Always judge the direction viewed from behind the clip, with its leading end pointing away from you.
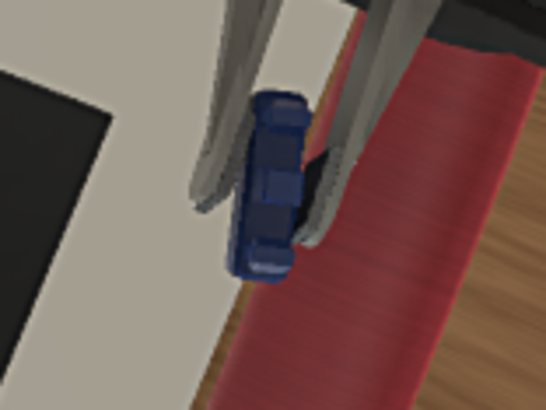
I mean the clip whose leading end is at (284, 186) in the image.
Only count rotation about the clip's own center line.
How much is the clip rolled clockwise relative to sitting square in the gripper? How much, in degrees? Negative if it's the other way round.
15.0
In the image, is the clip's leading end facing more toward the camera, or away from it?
toward
